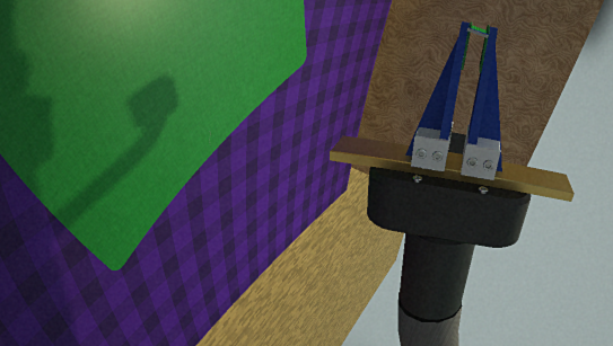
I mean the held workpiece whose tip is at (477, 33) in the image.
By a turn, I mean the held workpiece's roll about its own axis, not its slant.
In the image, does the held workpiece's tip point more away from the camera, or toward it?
toward
